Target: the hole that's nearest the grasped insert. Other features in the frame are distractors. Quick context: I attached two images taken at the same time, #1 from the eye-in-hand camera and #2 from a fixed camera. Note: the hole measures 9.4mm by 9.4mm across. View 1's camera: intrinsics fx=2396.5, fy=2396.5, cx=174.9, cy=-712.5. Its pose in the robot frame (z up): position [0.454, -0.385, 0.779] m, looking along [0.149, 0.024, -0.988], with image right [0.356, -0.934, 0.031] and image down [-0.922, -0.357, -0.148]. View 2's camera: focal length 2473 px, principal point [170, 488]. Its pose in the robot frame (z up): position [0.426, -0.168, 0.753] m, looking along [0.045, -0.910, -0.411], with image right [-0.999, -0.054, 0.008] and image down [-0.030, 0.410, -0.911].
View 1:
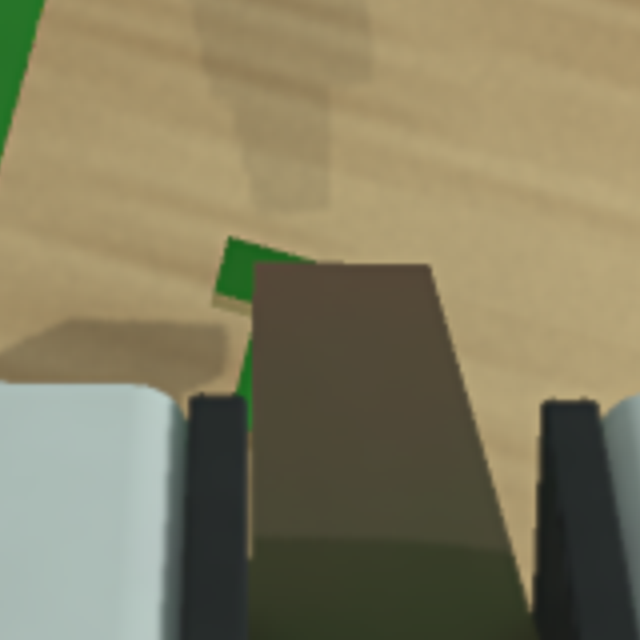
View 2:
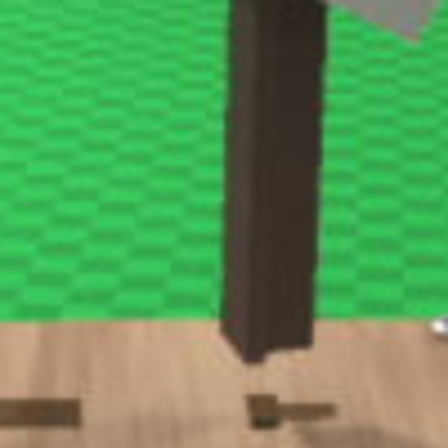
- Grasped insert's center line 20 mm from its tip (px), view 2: [276, 164]
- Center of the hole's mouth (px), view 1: [294, 358]

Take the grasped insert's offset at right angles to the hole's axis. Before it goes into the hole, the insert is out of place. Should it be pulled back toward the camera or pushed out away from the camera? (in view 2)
Pulled back

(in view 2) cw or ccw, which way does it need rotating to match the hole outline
cw

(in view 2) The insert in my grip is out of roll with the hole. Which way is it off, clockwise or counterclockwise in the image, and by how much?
Counterclockwise, by 15.4°.

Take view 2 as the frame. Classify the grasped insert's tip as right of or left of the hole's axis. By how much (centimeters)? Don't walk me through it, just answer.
0.2 cm left
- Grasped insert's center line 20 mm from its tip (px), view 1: [359, 496]
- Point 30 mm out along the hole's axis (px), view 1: [359, 596]
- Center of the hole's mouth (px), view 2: [292, 411]
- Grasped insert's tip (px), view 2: [270, 347]
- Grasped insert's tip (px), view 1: [341, 354]

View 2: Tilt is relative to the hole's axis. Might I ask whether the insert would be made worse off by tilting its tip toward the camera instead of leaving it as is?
No

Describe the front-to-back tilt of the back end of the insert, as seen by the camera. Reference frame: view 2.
Leaning toward the camera
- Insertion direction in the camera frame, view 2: [-0.01, 0.91, 0.41]
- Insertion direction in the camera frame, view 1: [-0.03, 0.15, 0.99]
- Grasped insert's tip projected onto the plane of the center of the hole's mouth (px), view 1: [328, 314]
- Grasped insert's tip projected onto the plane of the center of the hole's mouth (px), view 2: [268, 407]
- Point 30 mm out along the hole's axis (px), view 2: [301, 131]

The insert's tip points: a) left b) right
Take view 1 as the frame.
b

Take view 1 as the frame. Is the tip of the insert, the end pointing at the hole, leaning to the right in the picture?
Yes

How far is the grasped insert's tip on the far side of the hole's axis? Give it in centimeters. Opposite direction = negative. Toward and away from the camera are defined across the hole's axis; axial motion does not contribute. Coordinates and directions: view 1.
-0.1

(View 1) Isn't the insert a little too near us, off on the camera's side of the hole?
Yes
